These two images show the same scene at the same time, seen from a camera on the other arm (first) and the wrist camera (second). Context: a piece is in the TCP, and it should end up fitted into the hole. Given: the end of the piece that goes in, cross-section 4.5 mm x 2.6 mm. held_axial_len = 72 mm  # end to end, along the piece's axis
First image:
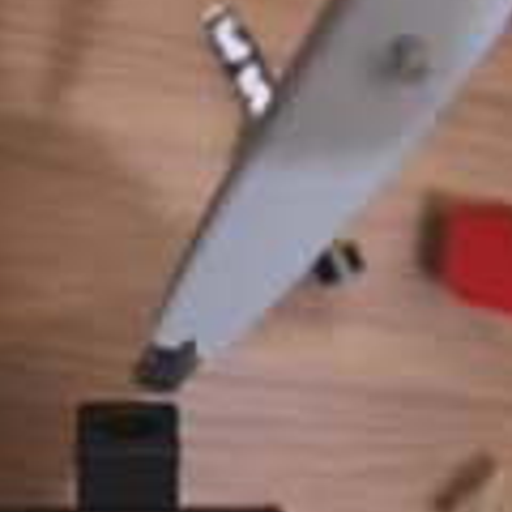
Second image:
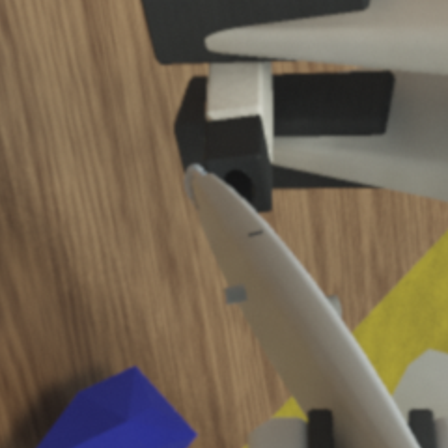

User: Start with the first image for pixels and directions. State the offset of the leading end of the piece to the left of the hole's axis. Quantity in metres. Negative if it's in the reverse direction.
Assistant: -0.0021

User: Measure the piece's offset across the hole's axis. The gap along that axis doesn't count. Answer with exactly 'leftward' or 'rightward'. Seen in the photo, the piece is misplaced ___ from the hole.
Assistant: rightward

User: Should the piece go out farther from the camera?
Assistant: No

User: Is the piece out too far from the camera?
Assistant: Yes

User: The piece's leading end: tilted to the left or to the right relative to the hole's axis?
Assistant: Left

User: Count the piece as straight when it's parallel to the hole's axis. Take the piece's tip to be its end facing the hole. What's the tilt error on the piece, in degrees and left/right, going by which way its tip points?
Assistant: 21° left

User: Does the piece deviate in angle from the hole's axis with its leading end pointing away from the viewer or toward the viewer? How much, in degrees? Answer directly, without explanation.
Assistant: Away, 18 deg

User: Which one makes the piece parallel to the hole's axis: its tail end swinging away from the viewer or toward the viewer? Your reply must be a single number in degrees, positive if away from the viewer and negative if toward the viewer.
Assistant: 18

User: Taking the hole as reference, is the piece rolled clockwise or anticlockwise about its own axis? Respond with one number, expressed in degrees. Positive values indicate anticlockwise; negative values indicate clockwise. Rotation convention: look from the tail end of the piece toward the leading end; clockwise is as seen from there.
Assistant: -2
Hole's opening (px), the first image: (128, 424)
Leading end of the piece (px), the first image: (154, 381)
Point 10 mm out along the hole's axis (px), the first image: (128, 322)
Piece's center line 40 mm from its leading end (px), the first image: (404, 28)
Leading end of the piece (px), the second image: (196, 184)
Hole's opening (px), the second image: (238, 188)
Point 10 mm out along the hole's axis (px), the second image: (236, 251)
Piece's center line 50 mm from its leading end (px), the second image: (320, 364)
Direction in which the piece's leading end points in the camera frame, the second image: [-0.23, -0.29, 0.93]
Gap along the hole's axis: 0.0010 m
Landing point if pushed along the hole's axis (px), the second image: (196, 178)
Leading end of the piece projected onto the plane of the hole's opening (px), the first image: (154, 390)
